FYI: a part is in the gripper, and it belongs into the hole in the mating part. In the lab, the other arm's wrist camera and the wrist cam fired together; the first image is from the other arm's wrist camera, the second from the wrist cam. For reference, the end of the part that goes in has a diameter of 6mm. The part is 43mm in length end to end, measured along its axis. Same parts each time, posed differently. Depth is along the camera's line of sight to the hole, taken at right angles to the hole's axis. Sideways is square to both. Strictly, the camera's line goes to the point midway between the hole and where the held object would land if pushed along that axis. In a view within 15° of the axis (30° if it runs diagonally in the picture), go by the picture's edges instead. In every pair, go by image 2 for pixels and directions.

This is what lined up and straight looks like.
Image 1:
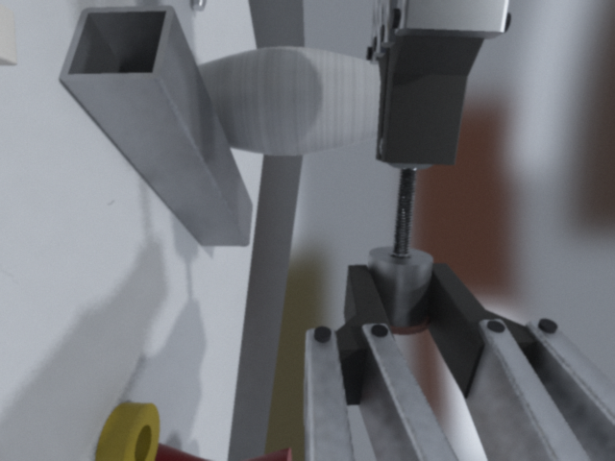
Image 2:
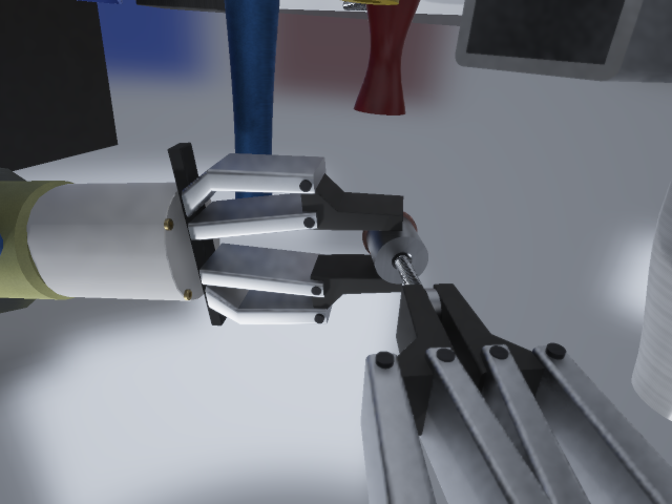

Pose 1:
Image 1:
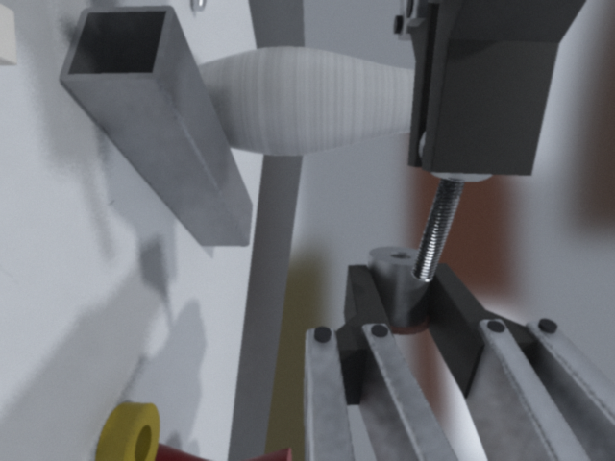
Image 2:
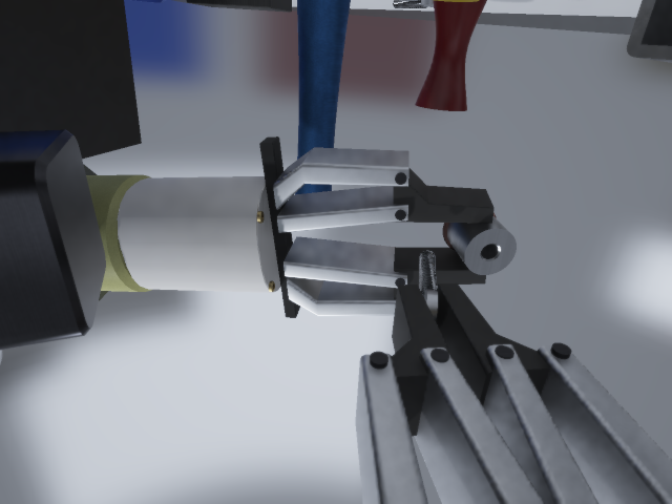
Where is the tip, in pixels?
(427, 256)
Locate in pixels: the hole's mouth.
(490, 252)
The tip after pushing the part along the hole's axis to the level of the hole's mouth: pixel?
(425, 253)

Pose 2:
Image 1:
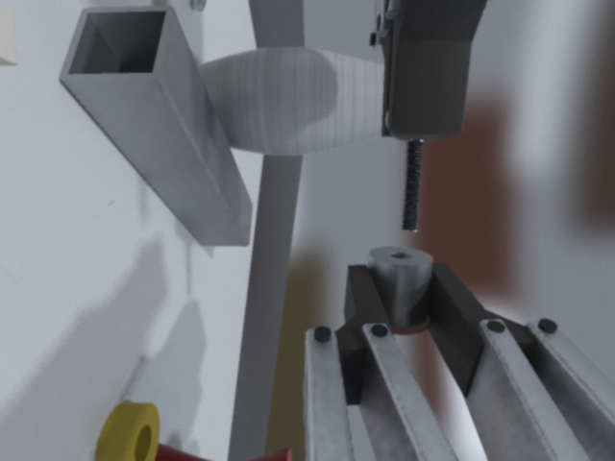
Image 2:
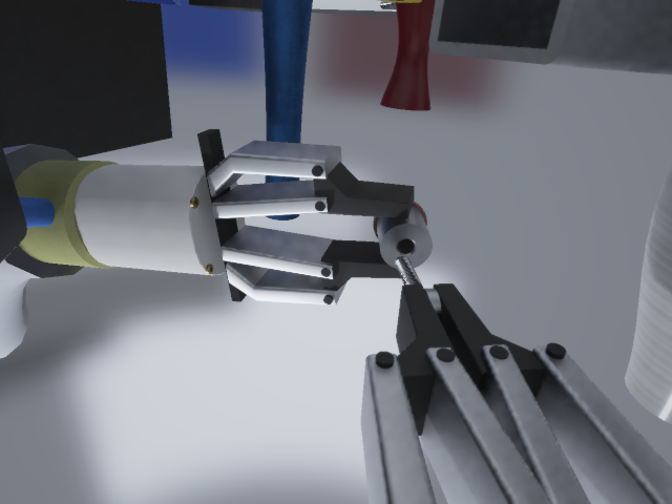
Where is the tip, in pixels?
(402, 261)
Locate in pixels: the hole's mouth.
(406, 247)
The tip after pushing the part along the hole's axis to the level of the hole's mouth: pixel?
(399, 250)

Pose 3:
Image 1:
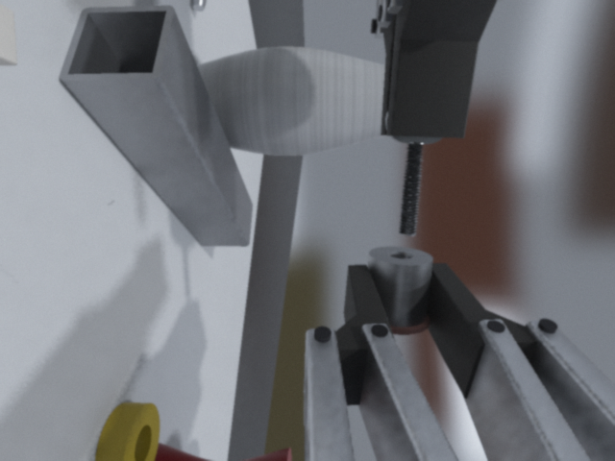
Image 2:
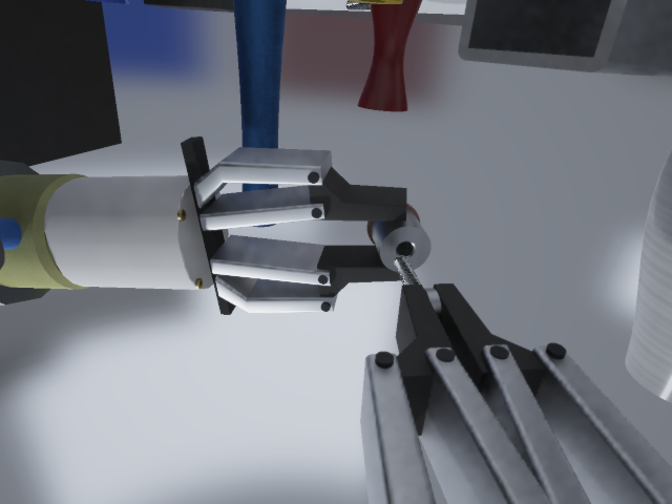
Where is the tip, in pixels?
(400, 261)
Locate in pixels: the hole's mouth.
(405, 250)
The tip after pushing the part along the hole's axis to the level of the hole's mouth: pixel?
(395, 251)

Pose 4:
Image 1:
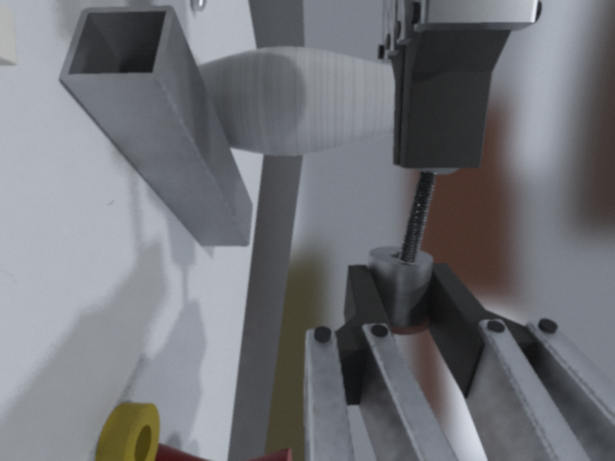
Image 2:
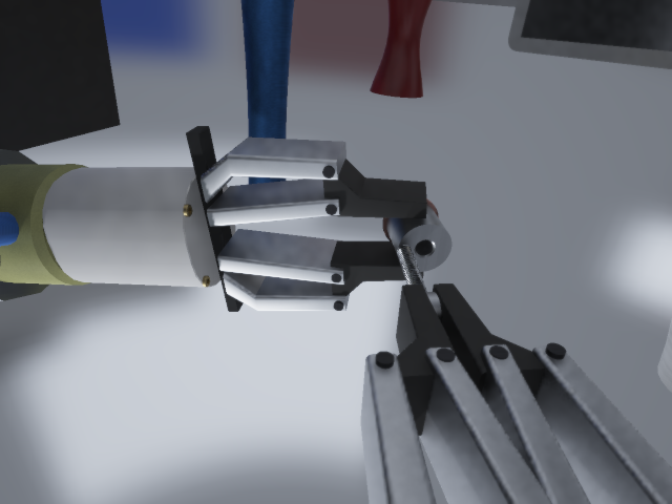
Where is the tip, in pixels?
(404, 250)
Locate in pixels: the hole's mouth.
(424, 248)
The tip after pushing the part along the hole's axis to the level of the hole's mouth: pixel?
(403, 249)

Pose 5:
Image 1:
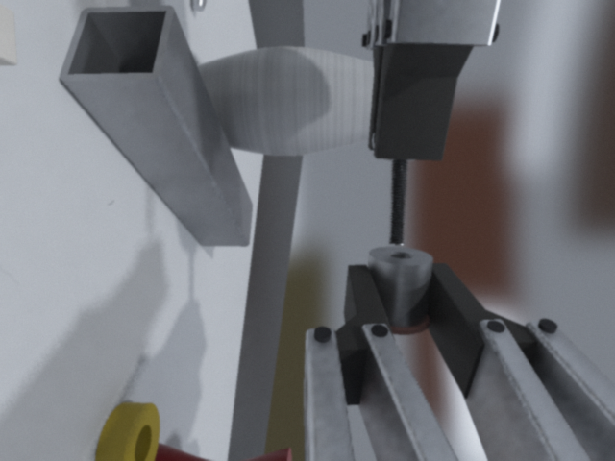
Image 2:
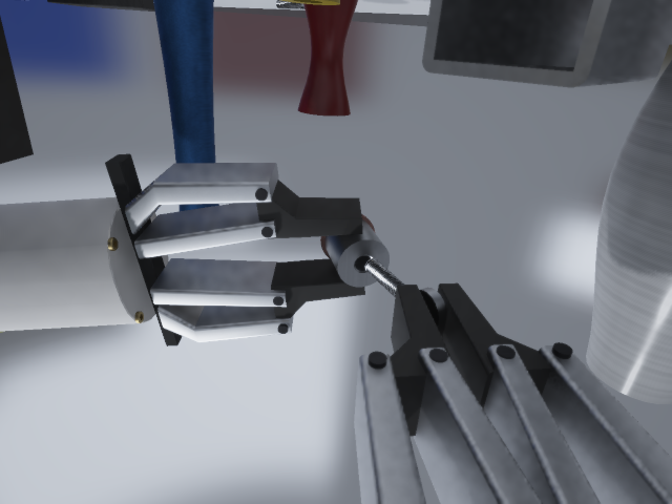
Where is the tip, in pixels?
(371, 264)
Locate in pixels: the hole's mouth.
(364, 264)
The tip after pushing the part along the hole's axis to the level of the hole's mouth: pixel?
(368, 260)
